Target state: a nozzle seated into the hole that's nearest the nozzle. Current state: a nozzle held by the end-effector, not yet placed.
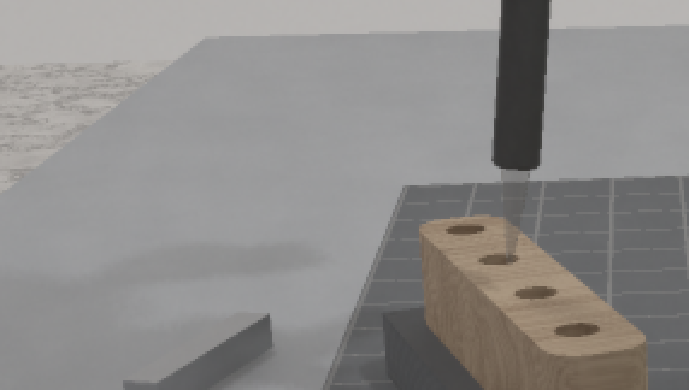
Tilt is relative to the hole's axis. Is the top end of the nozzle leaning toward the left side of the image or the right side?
Right side
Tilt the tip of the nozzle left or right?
Right
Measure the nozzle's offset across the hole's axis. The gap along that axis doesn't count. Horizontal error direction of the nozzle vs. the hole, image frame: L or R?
L
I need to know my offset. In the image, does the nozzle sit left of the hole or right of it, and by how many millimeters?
Left of it, 6.0 mm
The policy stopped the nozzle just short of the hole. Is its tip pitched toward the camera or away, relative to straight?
Its tip is pitched toward the camera.
